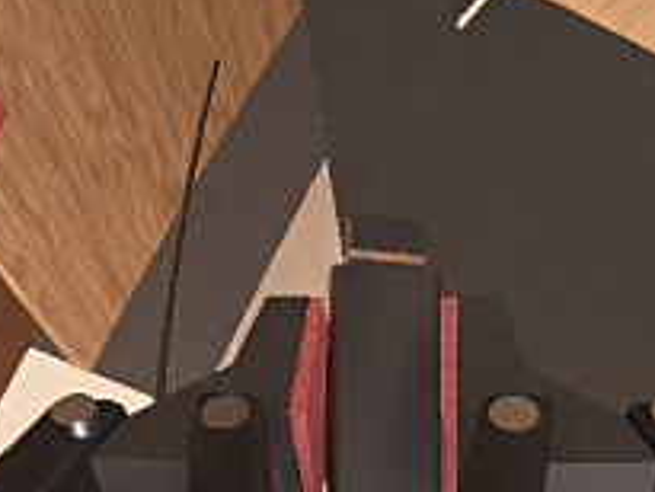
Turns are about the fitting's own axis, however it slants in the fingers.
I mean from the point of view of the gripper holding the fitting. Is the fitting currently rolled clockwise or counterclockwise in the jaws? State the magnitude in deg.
Clockwise, 16.7 deg

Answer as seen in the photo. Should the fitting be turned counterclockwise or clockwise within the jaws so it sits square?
Counterclockwise

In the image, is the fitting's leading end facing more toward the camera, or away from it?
Away

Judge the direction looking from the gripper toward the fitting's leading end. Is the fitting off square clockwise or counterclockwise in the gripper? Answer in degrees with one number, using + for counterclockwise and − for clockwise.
-16.7
